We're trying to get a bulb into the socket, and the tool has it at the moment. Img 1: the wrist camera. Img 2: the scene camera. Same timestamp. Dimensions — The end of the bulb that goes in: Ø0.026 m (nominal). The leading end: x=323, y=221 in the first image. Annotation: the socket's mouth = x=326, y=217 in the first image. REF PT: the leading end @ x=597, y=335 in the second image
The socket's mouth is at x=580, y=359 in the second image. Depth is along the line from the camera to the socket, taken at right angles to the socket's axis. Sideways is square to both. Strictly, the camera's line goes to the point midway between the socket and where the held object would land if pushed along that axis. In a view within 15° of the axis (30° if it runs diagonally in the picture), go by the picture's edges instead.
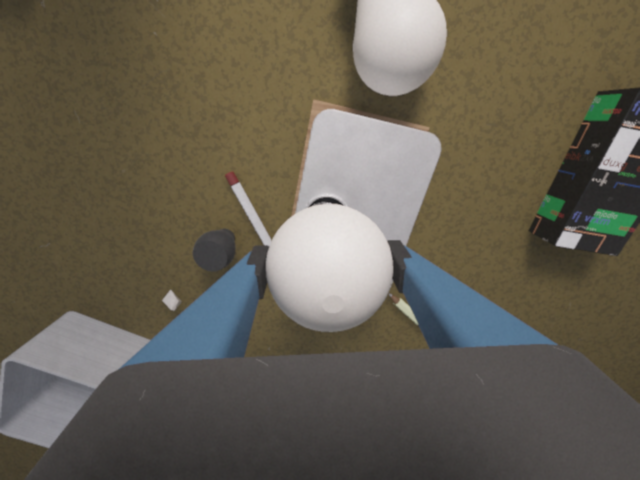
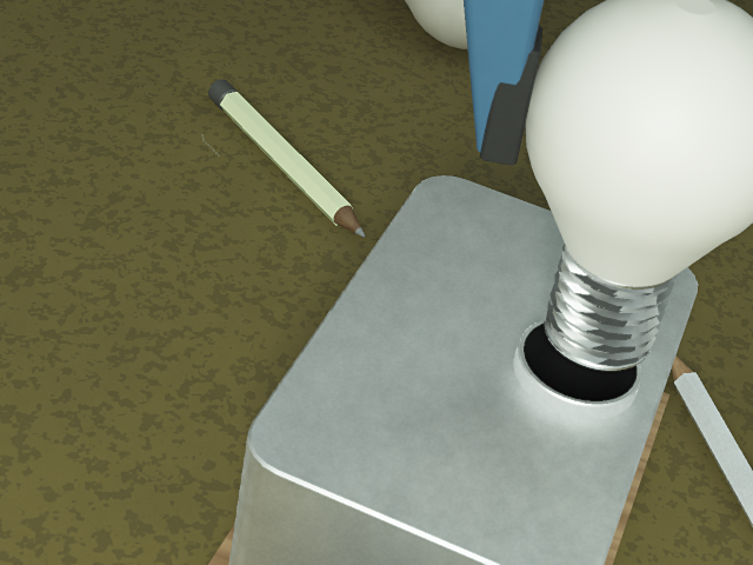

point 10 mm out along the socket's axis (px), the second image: x=591, y=328
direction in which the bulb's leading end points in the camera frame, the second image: [-0.11, 0.76, 0.64]
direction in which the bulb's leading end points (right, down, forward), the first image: [-0.03, -0.40, 0.91]
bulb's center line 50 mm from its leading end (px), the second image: x=650, y=157
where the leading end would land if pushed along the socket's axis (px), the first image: x=323, y=217
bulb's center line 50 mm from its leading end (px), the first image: x=327, y=258
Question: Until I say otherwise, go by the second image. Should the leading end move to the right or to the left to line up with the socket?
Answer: left
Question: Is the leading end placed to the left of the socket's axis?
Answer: no
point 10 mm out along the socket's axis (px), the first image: x=326, y=222
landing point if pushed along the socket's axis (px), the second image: x=587, y=361
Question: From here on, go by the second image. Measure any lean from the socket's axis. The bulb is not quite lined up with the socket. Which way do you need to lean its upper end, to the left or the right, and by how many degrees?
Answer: To the right, 3°
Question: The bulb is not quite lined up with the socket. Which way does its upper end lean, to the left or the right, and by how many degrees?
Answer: To the left, 3°
